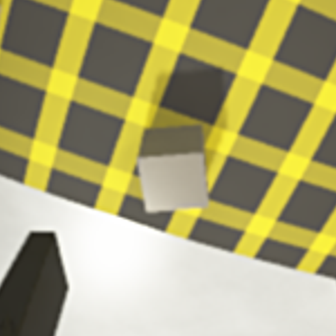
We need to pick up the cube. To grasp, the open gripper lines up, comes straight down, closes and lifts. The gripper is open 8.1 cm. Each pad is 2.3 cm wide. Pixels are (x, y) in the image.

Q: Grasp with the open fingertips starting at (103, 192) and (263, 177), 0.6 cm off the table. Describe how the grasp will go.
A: It's held firmly, and lifts cleanly.
